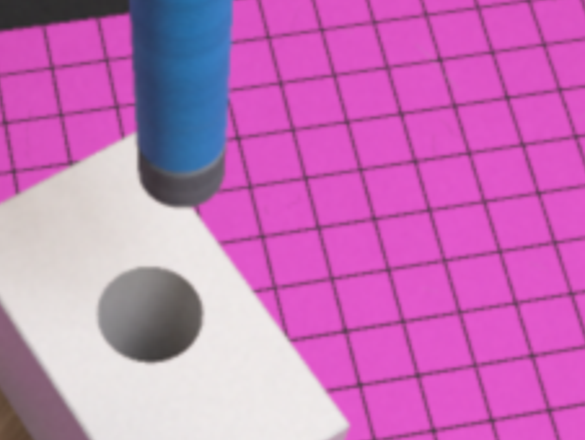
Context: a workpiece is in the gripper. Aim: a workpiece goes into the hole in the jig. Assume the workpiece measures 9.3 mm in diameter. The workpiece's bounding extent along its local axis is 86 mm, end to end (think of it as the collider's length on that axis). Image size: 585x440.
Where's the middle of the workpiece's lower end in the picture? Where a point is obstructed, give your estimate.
(181, 174)
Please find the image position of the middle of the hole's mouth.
(150, 314)
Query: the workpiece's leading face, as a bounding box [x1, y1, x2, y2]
[147, 145, 215, 204]
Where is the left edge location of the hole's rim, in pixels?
(96, 310)
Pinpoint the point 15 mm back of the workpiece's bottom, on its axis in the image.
(181, 98)
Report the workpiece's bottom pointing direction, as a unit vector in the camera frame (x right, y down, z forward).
[-0.01, 0.39, 0.92]
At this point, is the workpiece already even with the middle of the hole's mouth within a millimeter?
No
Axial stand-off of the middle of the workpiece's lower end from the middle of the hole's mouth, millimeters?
37.6 mm
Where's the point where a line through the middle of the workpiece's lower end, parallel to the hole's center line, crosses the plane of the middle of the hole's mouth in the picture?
(169, 322)
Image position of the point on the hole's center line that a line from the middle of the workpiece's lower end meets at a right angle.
(158, 164)
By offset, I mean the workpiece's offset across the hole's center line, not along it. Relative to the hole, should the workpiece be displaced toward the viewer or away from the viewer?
Away from the viewer
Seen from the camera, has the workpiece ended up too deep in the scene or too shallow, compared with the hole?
Too shallow
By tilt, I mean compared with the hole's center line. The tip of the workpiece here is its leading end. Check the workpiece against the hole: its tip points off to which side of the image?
Right
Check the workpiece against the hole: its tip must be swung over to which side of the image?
Left
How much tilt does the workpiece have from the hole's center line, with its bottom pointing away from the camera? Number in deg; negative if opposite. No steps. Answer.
1
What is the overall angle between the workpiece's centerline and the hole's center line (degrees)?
2
